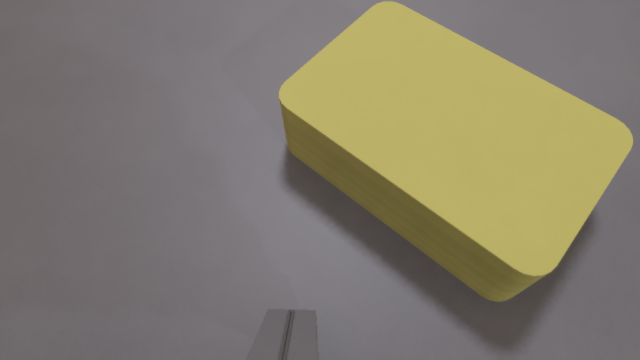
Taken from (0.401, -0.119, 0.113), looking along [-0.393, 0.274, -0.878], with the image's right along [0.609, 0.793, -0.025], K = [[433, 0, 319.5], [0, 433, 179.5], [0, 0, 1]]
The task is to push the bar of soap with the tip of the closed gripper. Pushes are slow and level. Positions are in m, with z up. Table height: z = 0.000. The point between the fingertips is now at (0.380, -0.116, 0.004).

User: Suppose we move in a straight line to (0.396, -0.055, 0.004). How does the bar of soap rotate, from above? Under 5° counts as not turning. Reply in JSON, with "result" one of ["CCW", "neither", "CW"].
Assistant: {"result": "CCW"}
